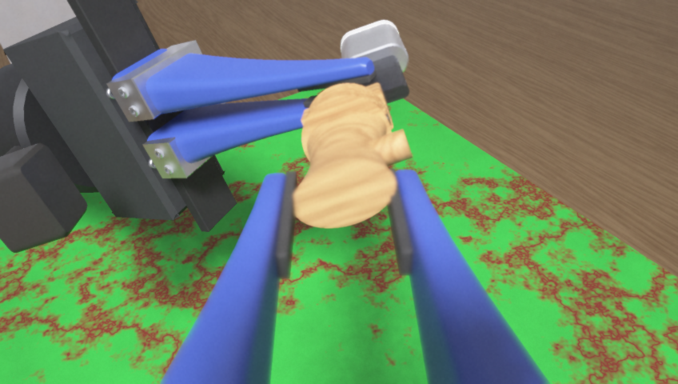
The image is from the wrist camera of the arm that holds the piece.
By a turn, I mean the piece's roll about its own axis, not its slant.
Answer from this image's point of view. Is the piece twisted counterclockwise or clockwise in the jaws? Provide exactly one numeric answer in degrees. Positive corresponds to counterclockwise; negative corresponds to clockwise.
20
